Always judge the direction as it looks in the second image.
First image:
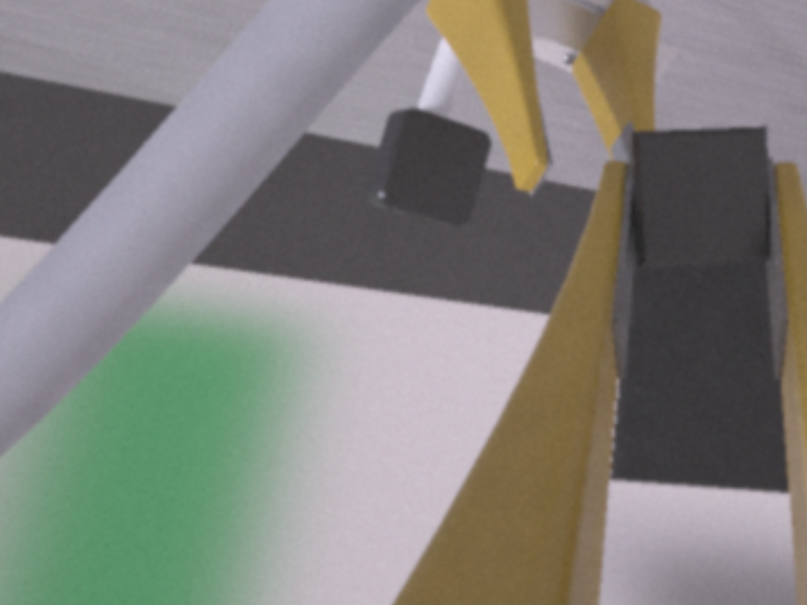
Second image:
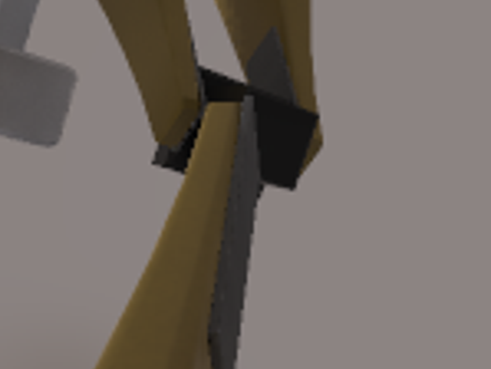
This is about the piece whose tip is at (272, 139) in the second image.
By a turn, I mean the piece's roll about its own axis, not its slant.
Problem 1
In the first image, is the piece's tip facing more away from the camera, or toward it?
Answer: away
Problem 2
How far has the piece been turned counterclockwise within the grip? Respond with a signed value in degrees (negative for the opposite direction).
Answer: -3
